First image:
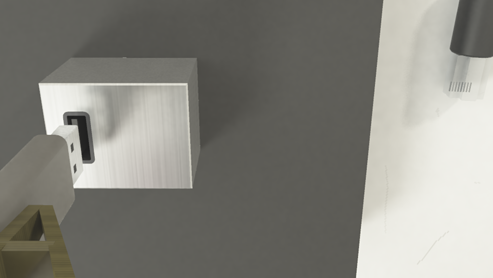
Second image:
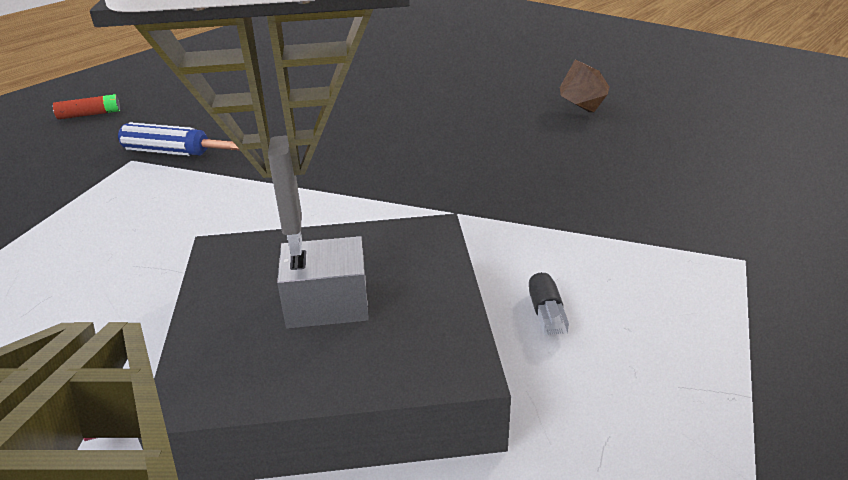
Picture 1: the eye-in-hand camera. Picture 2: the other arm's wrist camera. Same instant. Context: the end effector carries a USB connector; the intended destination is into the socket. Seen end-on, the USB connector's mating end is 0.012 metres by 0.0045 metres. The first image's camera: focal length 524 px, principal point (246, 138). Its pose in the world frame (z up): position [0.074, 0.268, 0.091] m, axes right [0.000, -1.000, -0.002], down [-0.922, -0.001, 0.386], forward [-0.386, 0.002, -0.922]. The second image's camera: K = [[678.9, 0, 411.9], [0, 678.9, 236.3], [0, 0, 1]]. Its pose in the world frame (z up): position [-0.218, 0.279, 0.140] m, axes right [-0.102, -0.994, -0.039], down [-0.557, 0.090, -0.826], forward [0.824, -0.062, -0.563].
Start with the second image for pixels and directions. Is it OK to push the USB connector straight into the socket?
Yes. It's lined up and straight, so push it straight in.

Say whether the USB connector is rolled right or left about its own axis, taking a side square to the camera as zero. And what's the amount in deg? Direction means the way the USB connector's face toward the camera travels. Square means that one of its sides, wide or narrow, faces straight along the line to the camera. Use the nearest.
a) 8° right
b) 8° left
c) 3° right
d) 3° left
b
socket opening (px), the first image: (79, 138)
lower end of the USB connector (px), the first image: (71, 148)
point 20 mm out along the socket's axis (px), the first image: (51, 173)
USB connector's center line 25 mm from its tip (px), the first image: (31, 199)
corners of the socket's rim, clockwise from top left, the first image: (66, 115), (85, 115), (91, 160), (72, 160)
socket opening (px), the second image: (298, 259)
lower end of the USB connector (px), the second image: (296, 247)
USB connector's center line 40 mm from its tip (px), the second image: (282, 164)
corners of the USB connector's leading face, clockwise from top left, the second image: (291, 240), (302, 239), (301, 255), (290, 256)
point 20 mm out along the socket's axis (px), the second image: (291, 221)
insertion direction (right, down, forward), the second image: [0.04, 0.83, 0.56]
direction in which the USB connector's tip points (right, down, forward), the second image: [0.04, 0.83, 0.56]
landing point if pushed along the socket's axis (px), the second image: (298, 259)
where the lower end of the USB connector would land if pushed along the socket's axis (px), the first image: (79, 138)
